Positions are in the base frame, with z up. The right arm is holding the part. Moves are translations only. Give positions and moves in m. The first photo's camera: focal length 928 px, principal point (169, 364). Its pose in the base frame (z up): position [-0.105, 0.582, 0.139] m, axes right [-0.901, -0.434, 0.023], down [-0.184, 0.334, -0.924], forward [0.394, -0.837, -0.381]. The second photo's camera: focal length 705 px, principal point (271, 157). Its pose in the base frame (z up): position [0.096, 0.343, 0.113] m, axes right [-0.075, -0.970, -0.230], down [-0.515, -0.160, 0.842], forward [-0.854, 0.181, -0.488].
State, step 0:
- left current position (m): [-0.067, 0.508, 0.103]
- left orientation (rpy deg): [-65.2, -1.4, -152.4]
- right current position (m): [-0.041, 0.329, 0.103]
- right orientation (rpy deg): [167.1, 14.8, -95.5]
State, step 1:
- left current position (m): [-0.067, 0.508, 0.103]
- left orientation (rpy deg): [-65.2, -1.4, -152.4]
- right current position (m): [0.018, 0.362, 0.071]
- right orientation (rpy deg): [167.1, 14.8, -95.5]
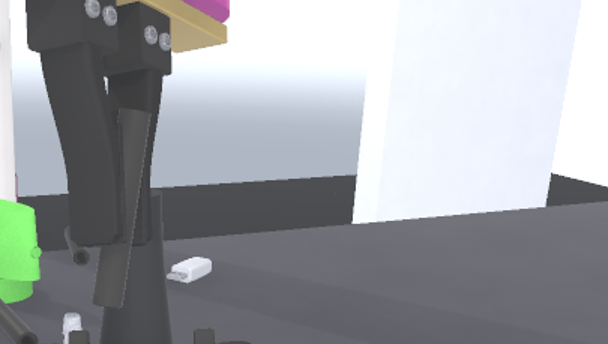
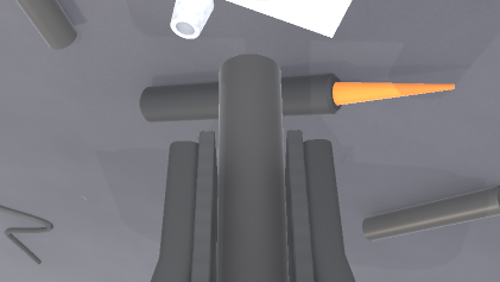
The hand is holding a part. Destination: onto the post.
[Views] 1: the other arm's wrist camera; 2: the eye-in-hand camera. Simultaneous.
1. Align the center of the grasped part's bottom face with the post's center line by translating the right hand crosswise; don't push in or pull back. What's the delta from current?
[0.006, 0.009, 0.000]
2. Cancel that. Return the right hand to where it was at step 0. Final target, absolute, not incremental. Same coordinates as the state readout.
[-0.041, 0.329, 0.103]
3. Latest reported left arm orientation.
[-65.2, -1.4, -152.4]
